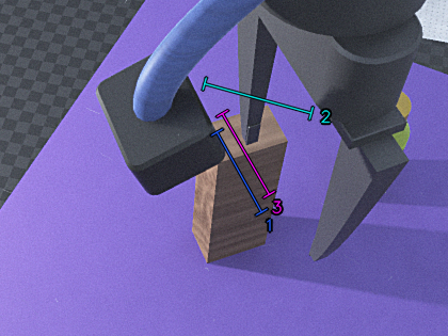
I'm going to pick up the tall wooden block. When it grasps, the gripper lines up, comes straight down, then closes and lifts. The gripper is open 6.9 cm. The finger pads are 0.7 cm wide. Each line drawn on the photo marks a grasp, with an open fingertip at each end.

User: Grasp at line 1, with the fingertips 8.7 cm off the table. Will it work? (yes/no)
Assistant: yes
